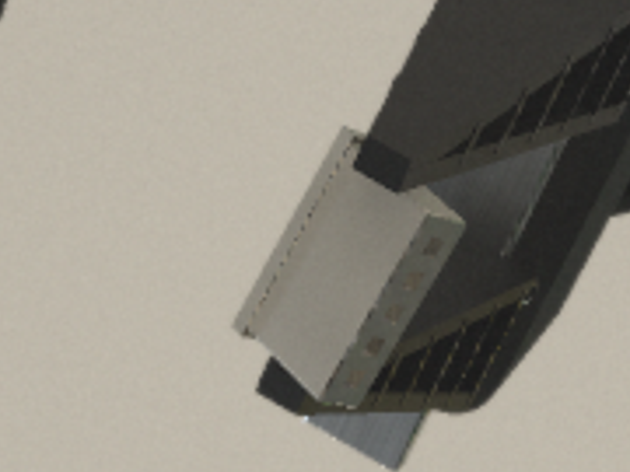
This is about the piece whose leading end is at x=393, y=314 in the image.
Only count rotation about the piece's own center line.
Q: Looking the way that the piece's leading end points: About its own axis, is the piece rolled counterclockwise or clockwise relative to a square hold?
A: Counterclockwise
